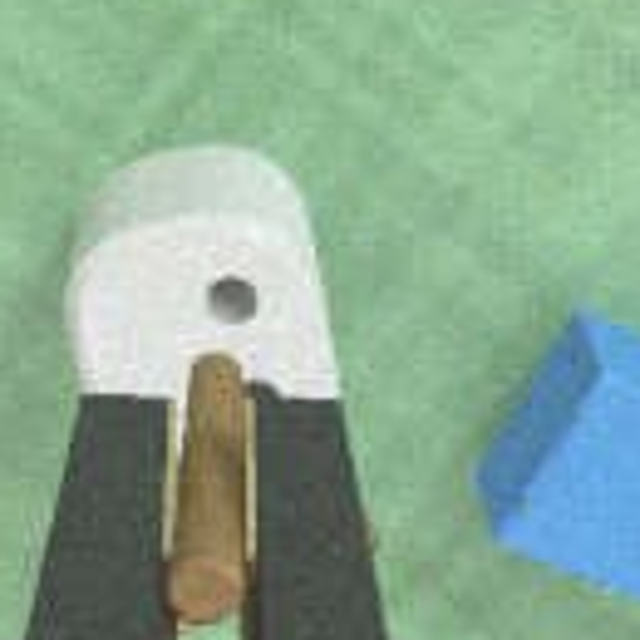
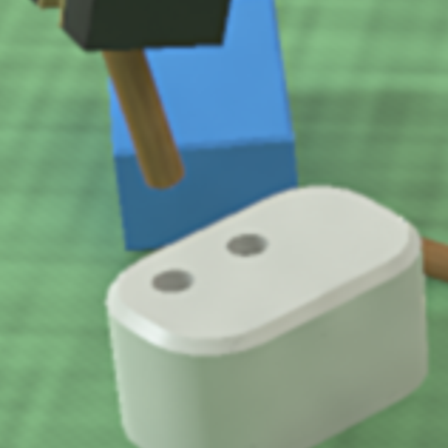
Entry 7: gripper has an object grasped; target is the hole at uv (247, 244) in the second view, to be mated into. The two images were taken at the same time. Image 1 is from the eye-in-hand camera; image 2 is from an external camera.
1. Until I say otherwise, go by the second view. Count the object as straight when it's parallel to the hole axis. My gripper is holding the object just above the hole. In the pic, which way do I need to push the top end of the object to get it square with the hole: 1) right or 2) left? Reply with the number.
1
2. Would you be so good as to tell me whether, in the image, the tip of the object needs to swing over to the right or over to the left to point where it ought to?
It needs to swing 10° over to the left.
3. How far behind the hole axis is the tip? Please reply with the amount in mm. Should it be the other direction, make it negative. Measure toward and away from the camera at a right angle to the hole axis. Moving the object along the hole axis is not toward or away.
-7.8
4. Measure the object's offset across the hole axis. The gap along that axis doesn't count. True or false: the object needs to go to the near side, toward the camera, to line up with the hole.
False
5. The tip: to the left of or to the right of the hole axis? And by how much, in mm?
left, 8.5 mm
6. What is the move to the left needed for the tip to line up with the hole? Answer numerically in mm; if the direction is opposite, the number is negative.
-8.5
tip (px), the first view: (216, 375)
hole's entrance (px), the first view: (255, 402)
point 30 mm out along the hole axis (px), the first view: (260, 588)
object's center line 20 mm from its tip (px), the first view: (212, 458)
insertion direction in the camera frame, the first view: [-0.04, -0.49, 0.87]
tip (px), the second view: (165, 178)
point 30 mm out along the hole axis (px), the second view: (224, 14)
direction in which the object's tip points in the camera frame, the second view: [0.16, 0.69, 0.70]
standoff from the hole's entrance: 14.3 mm
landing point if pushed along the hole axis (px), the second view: (178, 286)
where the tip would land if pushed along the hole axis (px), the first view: (216, 300)
